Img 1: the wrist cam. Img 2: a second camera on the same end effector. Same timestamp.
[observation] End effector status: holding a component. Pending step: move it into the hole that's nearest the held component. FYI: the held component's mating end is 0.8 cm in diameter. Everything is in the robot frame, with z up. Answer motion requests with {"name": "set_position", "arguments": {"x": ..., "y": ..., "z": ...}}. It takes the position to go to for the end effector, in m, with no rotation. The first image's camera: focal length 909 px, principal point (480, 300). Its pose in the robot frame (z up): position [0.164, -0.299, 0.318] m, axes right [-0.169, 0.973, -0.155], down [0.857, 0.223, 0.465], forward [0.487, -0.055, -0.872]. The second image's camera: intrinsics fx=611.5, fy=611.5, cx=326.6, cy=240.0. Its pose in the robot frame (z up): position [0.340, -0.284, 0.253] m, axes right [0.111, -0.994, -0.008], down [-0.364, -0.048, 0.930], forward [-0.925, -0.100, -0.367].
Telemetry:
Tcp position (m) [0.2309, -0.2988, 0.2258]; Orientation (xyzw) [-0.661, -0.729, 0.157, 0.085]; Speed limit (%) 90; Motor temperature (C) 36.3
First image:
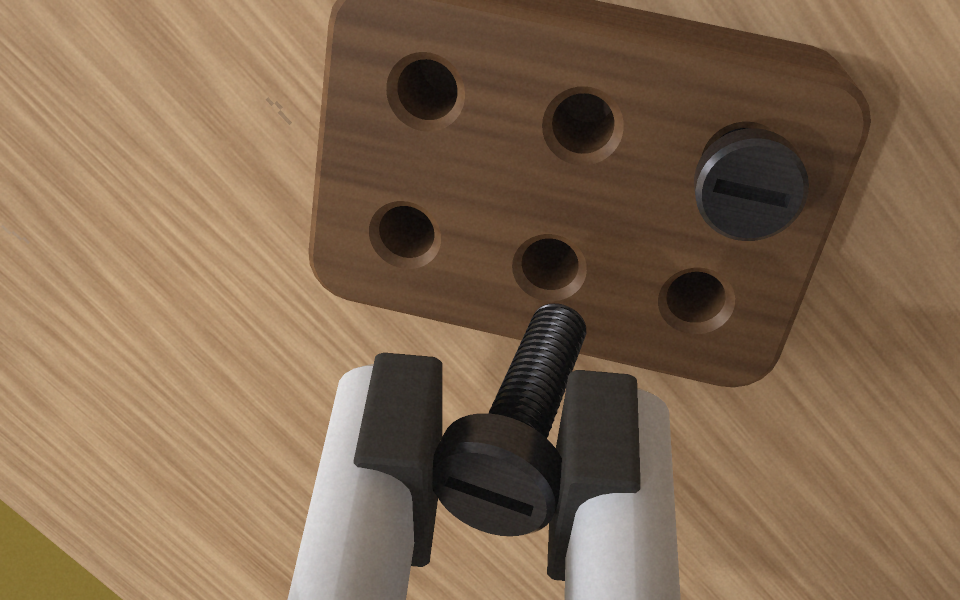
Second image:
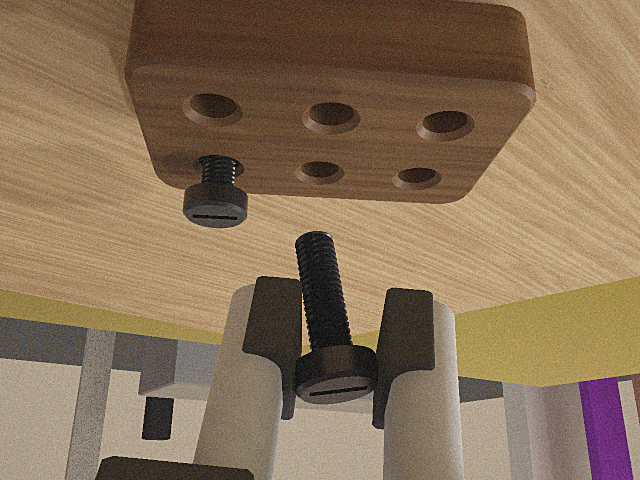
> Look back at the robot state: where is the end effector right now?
[0.2309, -0.2988, 0.2258]

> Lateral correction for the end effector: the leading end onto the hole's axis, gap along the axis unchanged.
{"name": "set_position", "arguments": {"x": 0.2356, "y": -0.3016, "z": 0.2258}}
